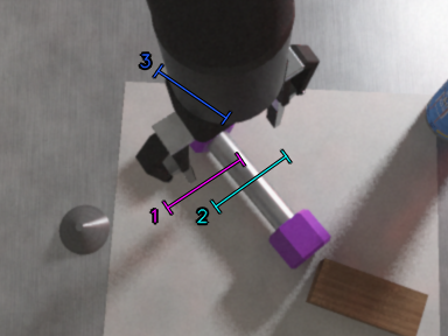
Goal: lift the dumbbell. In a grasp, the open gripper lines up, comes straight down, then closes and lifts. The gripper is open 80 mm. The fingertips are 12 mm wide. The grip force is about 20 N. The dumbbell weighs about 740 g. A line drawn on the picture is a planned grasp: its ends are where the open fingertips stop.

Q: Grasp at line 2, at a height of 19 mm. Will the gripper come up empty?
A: No.
